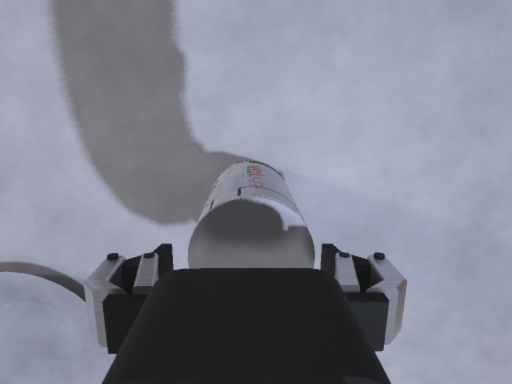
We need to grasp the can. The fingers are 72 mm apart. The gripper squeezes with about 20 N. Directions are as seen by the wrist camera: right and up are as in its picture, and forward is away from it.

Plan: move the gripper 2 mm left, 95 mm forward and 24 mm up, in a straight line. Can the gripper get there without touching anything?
No

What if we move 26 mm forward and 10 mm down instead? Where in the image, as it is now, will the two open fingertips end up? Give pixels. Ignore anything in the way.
(184, 271) and (312, 270)

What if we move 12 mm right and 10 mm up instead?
(197, 242) and (344, 242)

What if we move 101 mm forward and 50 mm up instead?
(204, 171) and (296, 171)

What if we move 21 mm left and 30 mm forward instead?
(149, 251) and (274, 251)

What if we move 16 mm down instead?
(173, 296) and (320, 295)

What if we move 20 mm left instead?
(132, 262) and (280, 262)

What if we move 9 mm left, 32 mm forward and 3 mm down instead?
(170, 256) and (294, 256)

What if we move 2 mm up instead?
(173, 259) and (320, 258)
